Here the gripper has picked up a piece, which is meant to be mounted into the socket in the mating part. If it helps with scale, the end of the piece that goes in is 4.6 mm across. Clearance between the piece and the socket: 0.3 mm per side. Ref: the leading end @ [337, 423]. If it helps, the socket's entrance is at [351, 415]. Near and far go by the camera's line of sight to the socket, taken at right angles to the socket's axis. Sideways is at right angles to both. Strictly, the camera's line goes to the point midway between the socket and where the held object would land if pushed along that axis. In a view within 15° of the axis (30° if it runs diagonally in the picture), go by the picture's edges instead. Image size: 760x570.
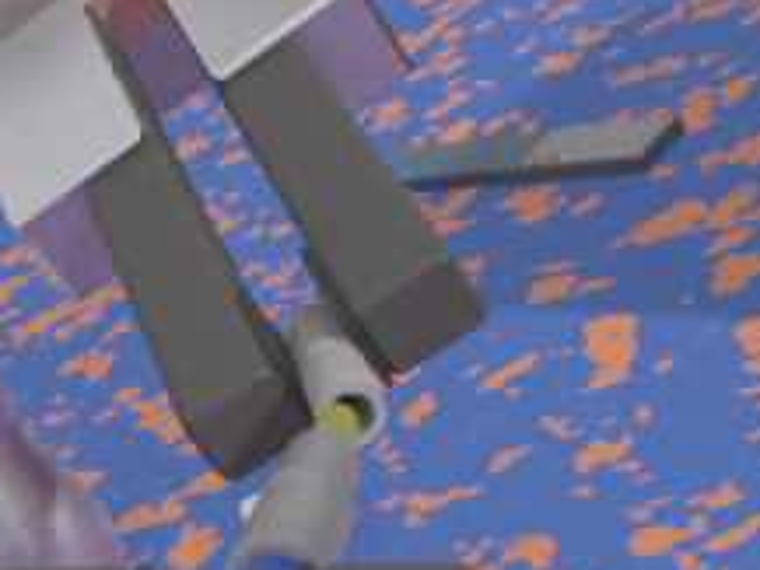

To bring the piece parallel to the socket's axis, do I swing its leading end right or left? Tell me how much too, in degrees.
left, 12°
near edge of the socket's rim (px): [342, 394]
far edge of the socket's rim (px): [359, 435]
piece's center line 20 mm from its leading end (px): [315, 481]
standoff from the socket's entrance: 3.3 mm
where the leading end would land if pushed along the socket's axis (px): [333, 414]
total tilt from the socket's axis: 13°
